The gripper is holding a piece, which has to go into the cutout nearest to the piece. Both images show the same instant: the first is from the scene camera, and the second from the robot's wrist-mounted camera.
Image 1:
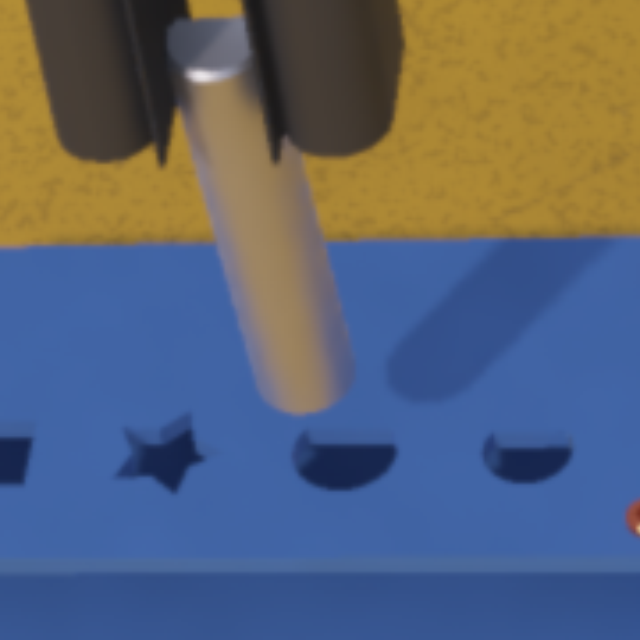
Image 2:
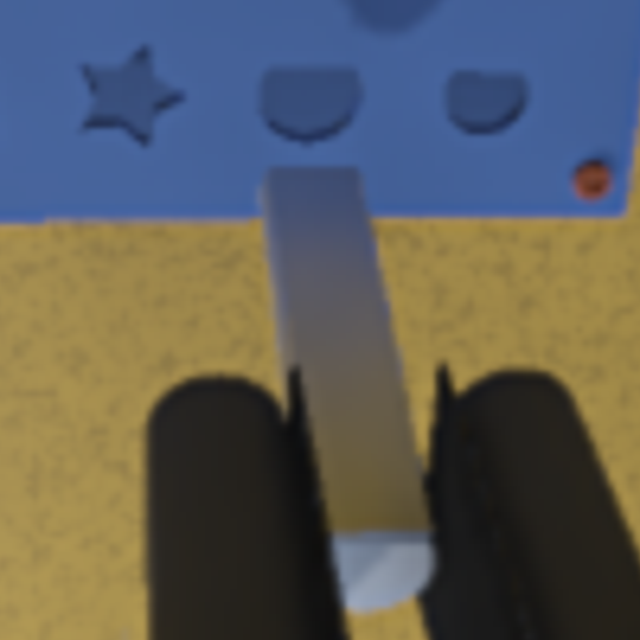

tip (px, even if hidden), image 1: [307, 377]
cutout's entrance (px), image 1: [344, 451]
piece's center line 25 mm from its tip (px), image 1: [270, 240]
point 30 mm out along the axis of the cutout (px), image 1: [311, 275]
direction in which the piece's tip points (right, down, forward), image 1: [0.21, 0.66, 0.72]
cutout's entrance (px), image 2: [310, 95]
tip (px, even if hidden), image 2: [311, 189]
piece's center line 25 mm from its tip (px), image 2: [333, 321]
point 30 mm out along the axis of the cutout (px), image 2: [344, 208]
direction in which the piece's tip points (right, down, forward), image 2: [0.02, -0.59, 0.81]
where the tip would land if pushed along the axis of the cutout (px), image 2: [294, 126]
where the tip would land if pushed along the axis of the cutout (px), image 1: [326, 477]

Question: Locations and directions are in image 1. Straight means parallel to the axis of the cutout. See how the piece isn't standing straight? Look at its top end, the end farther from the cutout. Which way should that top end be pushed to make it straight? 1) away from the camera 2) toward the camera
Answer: 1

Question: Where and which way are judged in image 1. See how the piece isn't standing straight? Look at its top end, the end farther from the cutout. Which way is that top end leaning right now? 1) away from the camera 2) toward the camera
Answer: 2

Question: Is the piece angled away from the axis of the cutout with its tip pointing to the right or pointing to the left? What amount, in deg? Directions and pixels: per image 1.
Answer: 3 deg right

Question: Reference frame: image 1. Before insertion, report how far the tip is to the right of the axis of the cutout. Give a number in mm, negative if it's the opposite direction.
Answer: -3

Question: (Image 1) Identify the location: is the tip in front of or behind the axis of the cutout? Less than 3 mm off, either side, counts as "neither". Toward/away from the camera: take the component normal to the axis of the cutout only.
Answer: in front

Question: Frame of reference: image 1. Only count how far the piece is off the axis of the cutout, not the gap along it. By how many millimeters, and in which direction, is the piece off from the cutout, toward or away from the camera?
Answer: 4 mm toward the camera

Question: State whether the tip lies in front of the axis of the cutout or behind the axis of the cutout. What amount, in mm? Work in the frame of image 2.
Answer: 4 mm behind
